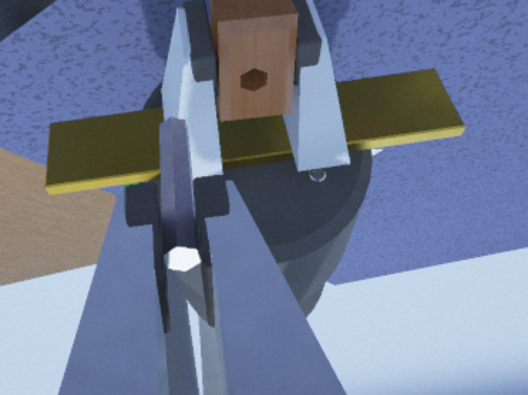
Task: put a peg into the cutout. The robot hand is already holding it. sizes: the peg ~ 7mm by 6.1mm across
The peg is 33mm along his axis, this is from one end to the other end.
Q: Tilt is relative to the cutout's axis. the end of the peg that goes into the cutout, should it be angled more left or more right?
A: left
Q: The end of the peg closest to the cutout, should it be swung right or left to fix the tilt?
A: It should be swung left.
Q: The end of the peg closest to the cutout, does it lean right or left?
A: It leans right.
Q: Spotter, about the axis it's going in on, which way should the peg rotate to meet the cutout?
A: Clockwise
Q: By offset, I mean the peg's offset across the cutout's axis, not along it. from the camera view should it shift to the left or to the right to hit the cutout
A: to the right
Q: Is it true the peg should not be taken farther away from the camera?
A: Yes
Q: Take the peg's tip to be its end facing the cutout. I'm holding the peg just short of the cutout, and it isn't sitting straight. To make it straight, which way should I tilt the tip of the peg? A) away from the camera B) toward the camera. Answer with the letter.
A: B
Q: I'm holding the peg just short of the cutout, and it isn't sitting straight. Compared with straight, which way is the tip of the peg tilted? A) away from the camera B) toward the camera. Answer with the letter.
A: A
